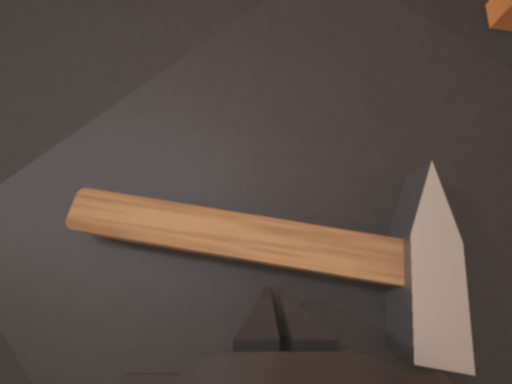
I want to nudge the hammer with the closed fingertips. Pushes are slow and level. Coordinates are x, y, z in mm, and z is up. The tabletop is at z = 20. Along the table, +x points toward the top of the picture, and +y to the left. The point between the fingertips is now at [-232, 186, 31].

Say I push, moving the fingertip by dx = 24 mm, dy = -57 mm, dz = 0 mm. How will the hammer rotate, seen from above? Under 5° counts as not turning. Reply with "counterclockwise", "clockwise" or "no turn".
clockwise

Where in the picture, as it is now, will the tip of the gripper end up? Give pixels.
[382, 248]
